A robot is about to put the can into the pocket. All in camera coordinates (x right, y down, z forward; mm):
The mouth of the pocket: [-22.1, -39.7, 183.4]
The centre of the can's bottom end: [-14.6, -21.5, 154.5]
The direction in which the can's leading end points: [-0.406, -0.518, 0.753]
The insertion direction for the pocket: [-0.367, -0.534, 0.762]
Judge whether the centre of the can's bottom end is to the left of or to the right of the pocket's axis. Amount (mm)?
left, 5.5 mm

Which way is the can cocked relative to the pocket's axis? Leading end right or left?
left

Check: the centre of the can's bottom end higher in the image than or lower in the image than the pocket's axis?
higher

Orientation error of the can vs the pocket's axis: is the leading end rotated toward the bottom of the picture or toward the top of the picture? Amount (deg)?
0°
